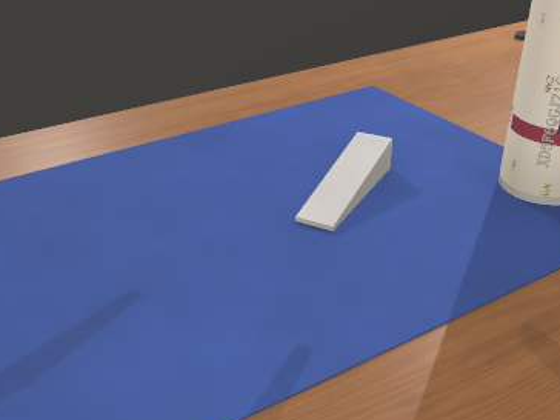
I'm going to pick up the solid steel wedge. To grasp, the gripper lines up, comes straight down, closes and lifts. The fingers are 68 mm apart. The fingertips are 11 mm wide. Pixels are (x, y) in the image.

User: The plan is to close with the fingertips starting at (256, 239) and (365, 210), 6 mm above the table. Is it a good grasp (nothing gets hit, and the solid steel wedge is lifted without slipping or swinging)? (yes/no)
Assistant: no
